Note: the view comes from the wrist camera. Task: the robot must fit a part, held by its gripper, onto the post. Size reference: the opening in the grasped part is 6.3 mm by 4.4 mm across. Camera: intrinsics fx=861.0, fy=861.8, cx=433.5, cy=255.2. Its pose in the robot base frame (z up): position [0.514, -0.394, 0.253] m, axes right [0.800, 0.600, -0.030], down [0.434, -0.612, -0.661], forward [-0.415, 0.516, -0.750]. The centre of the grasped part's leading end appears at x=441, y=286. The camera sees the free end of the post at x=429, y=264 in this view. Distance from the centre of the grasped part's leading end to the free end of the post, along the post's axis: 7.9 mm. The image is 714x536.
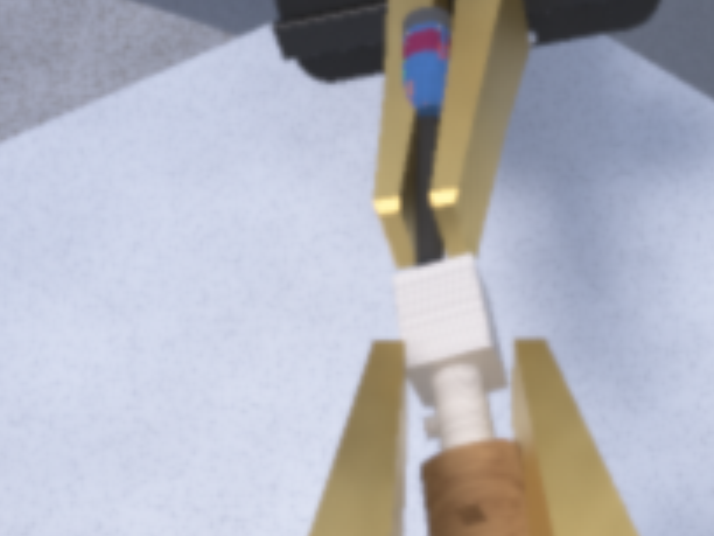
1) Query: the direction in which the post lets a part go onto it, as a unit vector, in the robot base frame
[-0.61, 0.79, 0.01]
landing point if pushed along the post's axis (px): x=440, y=254
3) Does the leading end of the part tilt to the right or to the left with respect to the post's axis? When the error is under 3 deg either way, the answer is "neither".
left
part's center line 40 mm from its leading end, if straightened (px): x=445, y=484
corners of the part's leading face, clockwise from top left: x=390, y=275, x=472, y=251, x=489, y=296, x=412, y=318
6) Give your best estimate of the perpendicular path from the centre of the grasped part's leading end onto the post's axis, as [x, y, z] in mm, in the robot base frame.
[-1.8, -1.4, -2.8]
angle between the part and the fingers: 26.0 deg
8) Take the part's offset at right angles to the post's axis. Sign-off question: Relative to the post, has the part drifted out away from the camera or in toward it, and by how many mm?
In toward the camera, 3 mm
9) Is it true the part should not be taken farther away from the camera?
No
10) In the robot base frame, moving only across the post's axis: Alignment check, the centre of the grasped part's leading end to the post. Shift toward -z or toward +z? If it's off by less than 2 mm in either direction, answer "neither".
-z
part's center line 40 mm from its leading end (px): x=474, y=479
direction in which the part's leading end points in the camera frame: [-0.12, -0.73, 0.67]
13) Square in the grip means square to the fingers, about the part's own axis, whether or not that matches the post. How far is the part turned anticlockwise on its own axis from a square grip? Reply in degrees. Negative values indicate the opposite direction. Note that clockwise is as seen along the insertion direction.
+15.0
